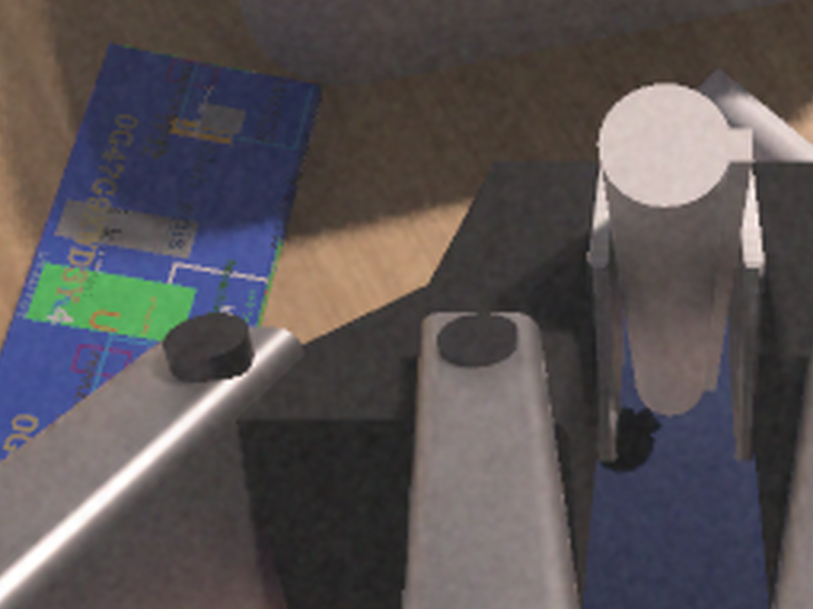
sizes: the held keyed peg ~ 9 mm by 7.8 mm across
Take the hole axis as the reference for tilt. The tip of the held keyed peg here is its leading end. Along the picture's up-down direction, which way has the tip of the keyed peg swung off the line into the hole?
Upward
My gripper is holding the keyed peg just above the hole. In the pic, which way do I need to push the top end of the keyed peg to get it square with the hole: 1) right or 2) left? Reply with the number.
1
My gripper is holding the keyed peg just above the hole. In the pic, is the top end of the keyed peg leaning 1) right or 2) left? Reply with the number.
2
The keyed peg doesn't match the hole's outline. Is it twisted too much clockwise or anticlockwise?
clockwise
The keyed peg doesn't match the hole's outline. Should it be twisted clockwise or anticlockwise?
anticlockwise
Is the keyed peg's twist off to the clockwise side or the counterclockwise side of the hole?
clockwise
